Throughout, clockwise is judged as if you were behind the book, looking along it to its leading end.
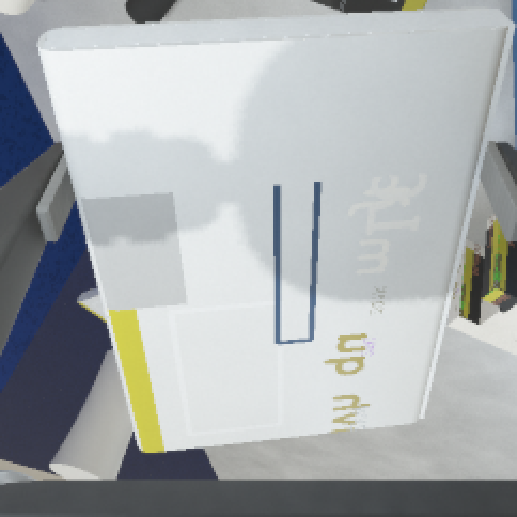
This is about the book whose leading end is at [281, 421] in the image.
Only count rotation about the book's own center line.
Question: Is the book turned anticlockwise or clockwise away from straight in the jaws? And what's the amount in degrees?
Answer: anticlockwise, 7.0 deg
